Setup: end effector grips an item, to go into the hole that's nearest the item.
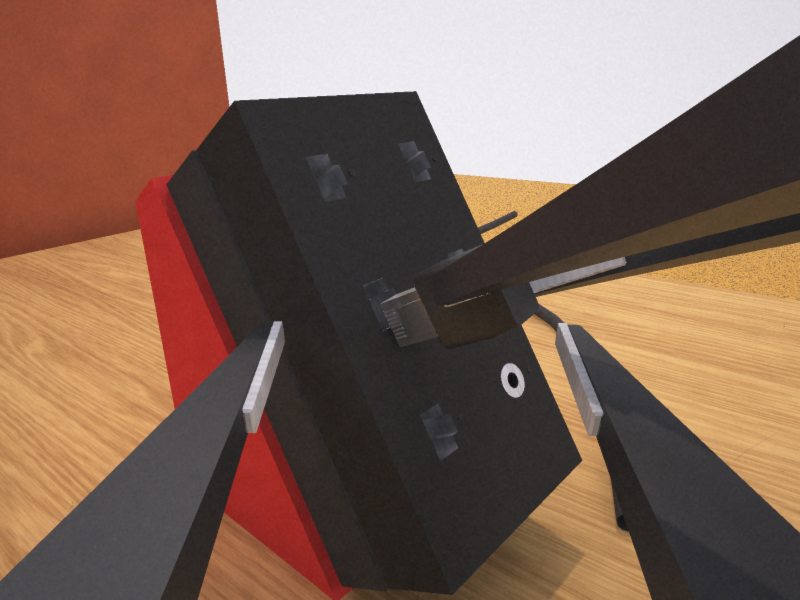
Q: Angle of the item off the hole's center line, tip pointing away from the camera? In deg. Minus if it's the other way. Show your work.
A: Tip at (397, 320)
10 mm back along its center line: (426, 311)
If it were straight, that would be at (424, 309)
The difference has a component of 1.1 px away from the camera
At about 3.02 px/mm, that's 1.1 / 3.02 = 0.4 mm
Its rear end leans asin(0.4 / 10) = 2° that way, so its tip points towards the camera
=> -2
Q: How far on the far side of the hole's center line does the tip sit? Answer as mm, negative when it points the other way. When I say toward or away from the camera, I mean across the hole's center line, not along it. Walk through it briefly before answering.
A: Tip at (397, 320), hole at (382, 303)
Gap along the axis ≈ 0.6 mm
Pushed straight in, it lands at (395, 321)
Its miss has a component of 4.8 px away from the camera
Scale that way ≈ 3.03 px/mm
Offset = 4.8 / 3.03 = 1.6 mm
=> 1.6
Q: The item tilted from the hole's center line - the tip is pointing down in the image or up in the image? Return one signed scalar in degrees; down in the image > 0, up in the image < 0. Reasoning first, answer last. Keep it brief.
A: Tip at (397, 320)
10 mm back along its center line: (426, 311)
If it were straight, that would be at (424, 309)
The difference has a component of 2.7 px down in the image
At about 4.3 px/mm, that's 2.7 / 4.3 = 0.6 mm
Its rear end leans asin(0.6 / 10) = 3° that way, so its tip points up in the image
=> -3
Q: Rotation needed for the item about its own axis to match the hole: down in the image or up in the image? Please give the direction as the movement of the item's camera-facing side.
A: Up
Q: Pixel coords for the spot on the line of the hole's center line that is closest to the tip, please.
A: (384, 303)
